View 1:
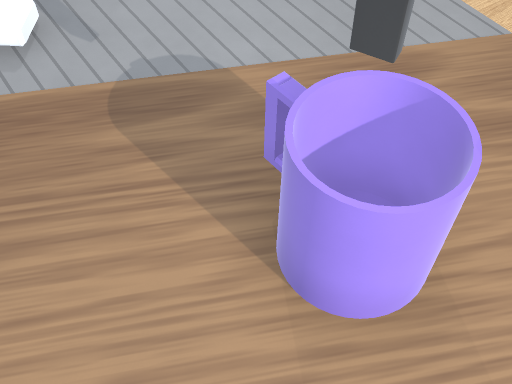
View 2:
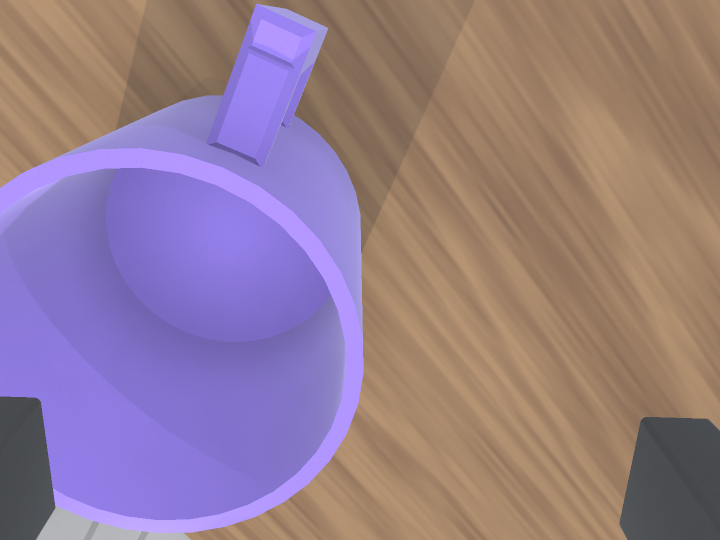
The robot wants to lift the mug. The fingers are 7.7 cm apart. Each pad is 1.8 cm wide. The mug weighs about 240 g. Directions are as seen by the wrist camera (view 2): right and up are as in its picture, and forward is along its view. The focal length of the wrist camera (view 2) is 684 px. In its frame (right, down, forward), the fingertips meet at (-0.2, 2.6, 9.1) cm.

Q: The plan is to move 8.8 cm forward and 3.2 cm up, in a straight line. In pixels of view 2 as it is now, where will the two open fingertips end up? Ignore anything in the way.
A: (201, 240) and (495, 250)

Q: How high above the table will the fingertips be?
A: 4.3 cm

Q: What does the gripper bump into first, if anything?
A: Nothing
